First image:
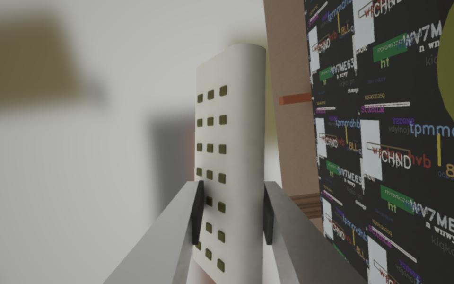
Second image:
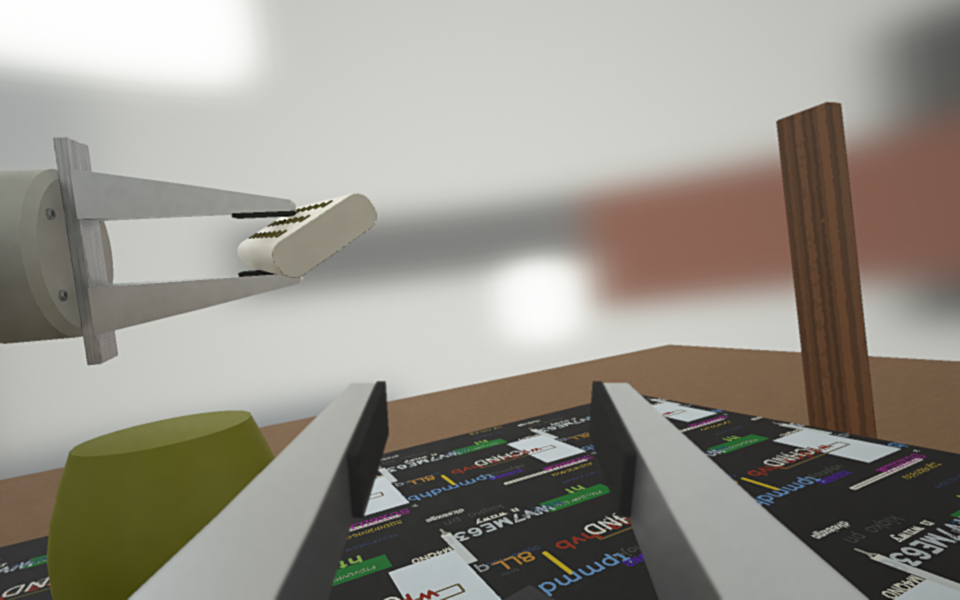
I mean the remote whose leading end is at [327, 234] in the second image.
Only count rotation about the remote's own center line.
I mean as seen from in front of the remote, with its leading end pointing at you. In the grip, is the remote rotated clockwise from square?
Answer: no
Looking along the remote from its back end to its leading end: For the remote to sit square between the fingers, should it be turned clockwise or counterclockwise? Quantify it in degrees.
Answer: 30.5° counterclockwise
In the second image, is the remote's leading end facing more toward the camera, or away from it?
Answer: toward
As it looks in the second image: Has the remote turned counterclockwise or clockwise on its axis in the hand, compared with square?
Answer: counterclockwise
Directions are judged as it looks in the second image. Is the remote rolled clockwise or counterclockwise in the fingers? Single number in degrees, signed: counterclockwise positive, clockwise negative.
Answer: 30.5
